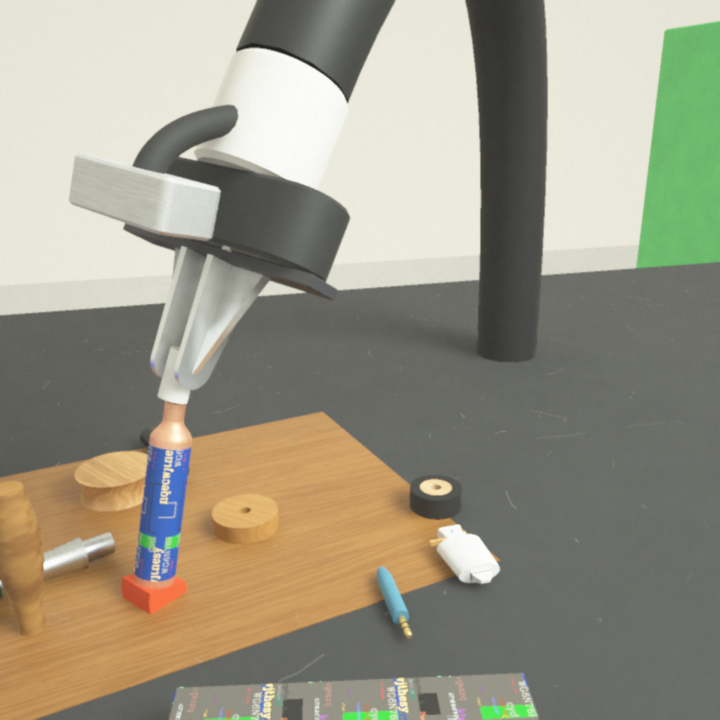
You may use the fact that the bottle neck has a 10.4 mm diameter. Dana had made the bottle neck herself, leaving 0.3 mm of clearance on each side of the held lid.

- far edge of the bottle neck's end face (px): x=175, y=399
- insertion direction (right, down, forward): [-0.15, 0.98, 0.12]
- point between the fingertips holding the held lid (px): x=174, y=382
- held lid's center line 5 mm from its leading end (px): x=174, y=389
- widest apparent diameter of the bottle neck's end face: 21 px
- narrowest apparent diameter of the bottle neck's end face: 4 px
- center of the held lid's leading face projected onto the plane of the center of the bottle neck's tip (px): x=172, y=402
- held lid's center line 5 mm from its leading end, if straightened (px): x=173, y=389

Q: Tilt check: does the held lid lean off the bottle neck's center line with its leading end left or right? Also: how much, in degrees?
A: left, 8°

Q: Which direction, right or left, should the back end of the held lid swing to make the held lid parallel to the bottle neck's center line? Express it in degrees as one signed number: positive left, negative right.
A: 8
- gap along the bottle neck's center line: 1.6 mm
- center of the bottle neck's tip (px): x=175, y=401
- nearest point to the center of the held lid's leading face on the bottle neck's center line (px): x=175, y=398

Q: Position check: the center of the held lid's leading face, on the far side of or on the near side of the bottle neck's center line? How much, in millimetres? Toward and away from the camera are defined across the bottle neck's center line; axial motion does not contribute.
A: Can't tell exactly from this view: probably between 8.0 mm to the near side and 2.0 mm to the far side. A closer look or another angle would help.
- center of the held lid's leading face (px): x=172, y=399
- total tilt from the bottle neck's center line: 8°
